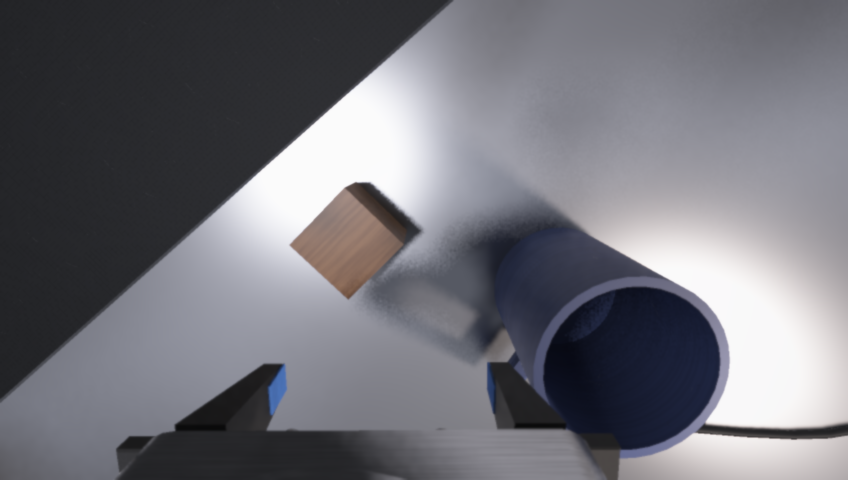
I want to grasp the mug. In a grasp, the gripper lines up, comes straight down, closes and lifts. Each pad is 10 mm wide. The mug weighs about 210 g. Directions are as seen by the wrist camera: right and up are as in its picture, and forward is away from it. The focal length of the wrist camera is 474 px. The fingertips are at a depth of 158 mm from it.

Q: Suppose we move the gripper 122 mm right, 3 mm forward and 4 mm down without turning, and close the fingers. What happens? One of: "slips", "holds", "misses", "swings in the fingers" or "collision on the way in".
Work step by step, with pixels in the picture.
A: Open fingertips: [646, 385] and [844, 384]
Their height above the table: 108 mm
Way in: clear.
Between the pads: nothing. They close 8 mm short of it.
Answer: misses
